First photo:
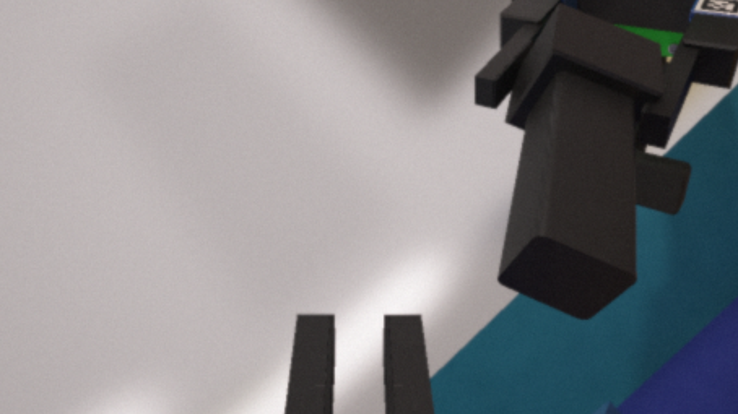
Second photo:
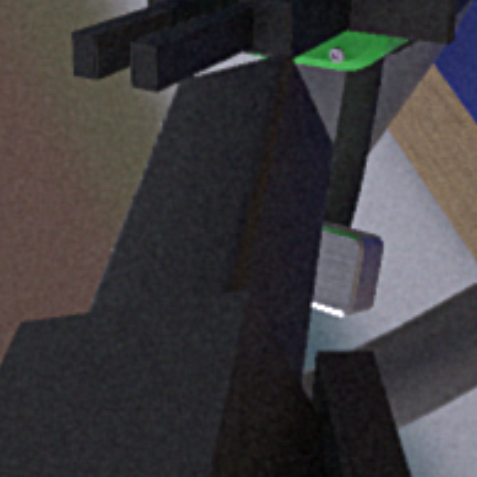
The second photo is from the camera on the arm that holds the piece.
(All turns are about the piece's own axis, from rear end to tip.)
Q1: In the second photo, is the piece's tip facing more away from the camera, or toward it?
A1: away

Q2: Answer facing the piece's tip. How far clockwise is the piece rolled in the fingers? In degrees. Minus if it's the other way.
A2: 27
